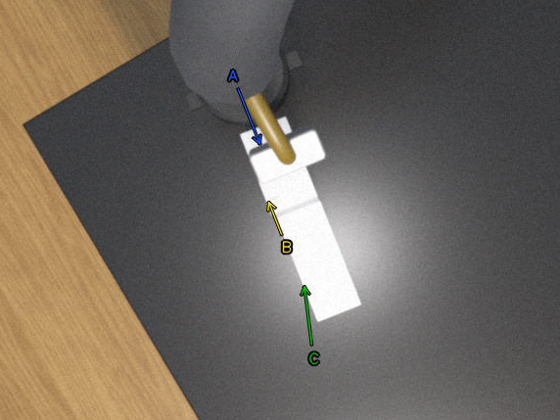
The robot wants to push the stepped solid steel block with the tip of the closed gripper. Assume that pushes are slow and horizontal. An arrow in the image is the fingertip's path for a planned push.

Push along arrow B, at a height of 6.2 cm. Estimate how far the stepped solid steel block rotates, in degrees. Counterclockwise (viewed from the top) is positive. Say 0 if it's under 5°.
-6

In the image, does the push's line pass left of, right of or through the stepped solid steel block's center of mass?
Left of it

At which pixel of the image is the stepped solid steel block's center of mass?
(290, 191)

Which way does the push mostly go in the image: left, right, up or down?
up

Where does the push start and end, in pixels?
From (281, 234) to (268, 202)
